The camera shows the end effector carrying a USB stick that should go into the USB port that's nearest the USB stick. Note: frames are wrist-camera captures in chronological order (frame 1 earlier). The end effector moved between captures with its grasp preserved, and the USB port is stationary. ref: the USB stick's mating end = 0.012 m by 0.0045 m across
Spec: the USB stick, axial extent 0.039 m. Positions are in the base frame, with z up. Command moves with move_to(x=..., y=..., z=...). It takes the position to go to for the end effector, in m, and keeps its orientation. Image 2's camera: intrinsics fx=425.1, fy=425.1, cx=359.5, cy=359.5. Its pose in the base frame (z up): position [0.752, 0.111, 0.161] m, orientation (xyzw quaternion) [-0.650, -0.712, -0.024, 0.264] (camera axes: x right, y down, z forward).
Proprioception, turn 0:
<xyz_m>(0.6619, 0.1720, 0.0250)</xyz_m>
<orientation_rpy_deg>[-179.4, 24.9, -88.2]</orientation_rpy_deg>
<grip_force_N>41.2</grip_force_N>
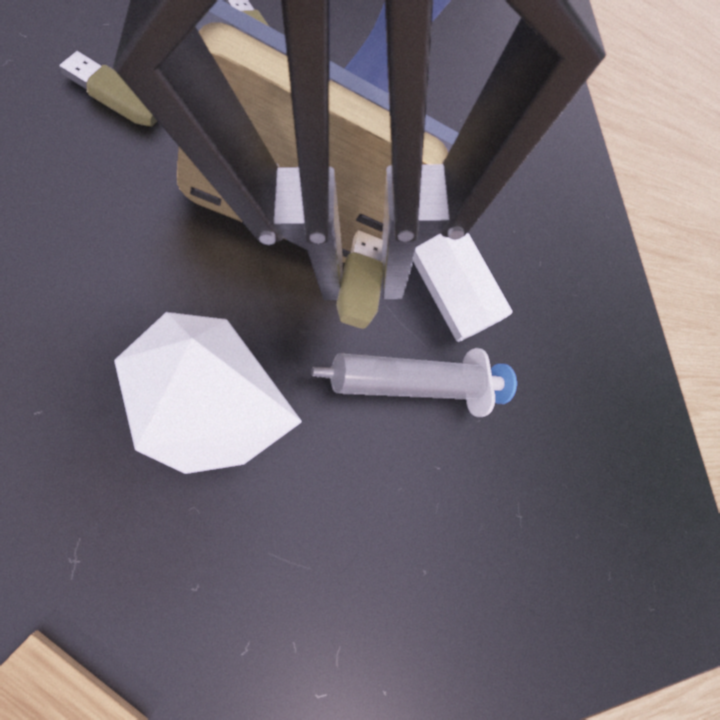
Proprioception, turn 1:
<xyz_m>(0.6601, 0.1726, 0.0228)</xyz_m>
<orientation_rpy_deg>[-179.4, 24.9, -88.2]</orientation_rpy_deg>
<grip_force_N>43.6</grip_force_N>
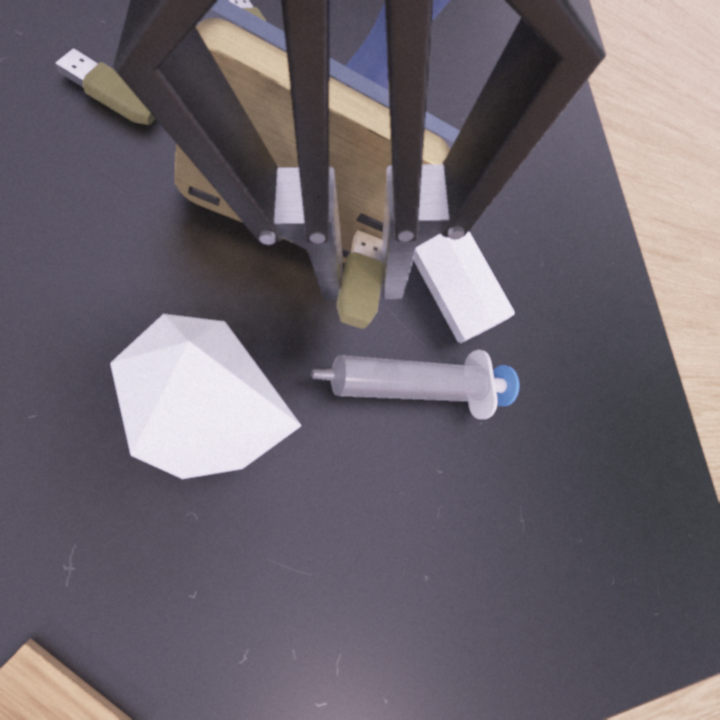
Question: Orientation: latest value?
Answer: [-179.4, 24.9, -88.2]
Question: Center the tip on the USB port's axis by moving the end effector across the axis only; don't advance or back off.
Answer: move_to(x=0.6601, y=0.1725, z=0.0228)
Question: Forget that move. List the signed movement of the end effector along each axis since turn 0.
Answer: (-0.0018, 0.0006, -0.0022)
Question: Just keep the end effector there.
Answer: move_to(x=0.6601, y=0.1726, z=0.0228)
